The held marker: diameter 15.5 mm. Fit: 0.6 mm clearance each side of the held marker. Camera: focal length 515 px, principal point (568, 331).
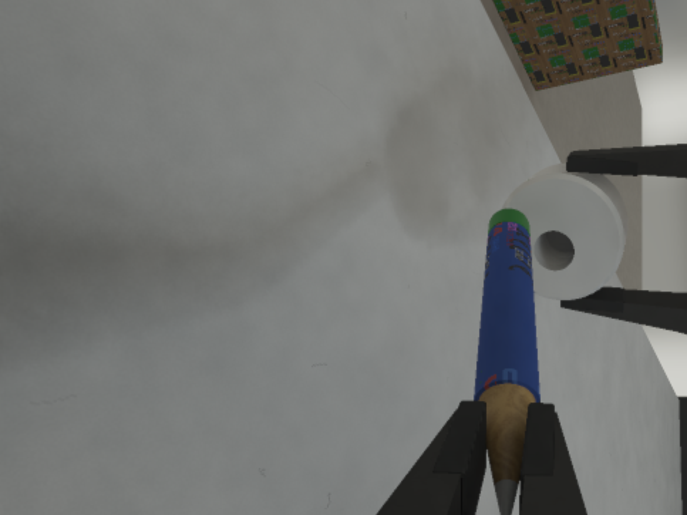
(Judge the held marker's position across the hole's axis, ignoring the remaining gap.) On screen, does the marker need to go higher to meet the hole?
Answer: No
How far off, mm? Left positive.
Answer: 15.2 mm
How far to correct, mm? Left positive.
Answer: -15.2 mm
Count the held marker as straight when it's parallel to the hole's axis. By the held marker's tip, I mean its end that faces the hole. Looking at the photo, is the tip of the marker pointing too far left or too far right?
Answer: It's pointing too far left.
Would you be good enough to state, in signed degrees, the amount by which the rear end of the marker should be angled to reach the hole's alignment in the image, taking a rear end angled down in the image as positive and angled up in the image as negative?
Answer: -10°
